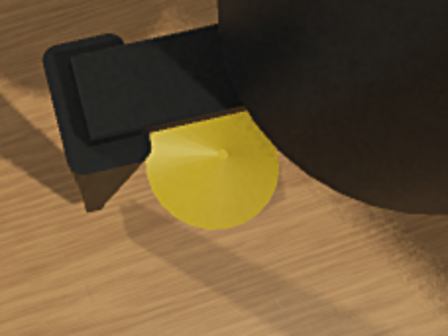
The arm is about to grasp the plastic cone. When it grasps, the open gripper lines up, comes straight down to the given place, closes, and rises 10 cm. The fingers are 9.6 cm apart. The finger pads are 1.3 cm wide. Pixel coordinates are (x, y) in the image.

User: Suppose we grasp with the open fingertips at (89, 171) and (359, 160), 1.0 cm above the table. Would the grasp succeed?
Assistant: No
